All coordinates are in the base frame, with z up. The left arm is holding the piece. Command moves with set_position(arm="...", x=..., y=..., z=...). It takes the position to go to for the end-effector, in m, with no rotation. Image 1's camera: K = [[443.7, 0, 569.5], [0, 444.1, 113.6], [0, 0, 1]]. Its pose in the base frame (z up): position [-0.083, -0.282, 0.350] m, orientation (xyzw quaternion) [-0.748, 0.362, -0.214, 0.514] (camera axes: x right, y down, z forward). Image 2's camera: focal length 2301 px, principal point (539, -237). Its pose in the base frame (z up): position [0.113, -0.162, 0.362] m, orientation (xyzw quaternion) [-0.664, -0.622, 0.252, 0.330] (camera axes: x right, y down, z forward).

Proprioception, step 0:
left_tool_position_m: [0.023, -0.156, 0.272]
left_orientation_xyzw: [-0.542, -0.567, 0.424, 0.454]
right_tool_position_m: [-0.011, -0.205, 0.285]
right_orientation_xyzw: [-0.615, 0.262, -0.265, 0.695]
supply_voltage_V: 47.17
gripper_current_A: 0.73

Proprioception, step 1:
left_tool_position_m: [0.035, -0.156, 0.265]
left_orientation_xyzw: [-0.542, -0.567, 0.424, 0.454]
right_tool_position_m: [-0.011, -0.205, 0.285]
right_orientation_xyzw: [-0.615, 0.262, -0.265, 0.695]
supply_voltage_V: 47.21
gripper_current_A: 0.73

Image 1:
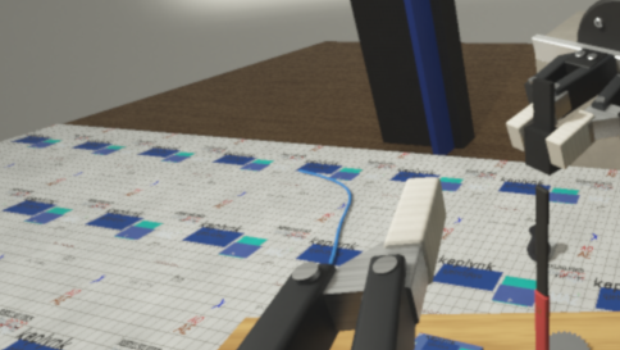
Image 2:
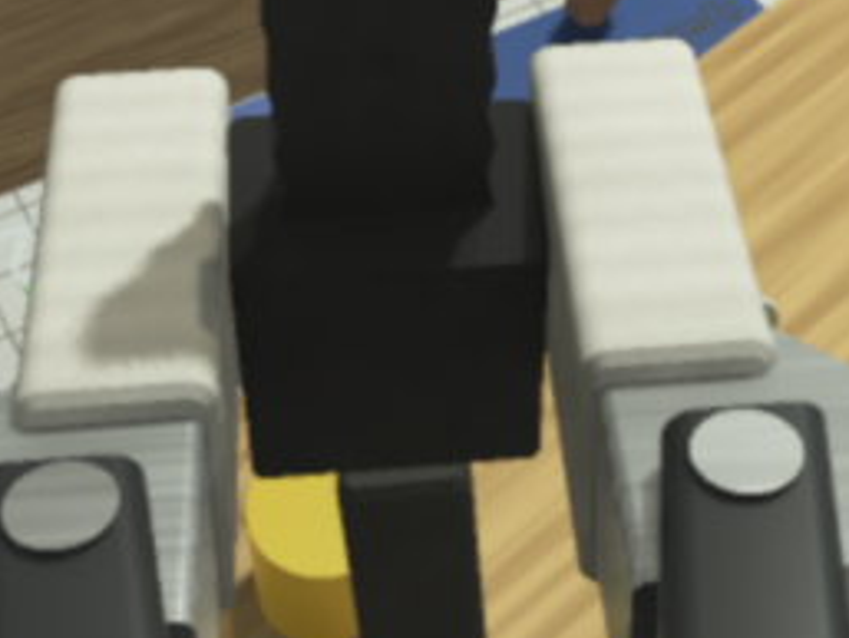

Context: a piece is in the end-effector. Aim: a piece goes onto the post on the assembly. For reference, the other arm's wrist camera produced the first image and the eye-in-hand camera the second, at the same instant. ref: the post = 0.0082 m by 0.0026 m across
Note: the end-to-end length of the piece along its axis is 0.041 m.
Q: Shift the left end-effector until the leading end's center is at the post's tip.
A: set_position(arm="left", x=0.033, y=-0.155, z=0.254)
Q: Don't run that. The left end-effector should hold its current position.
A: set_position(arm="left", x=0.035, y=-0.156, z=0.265)
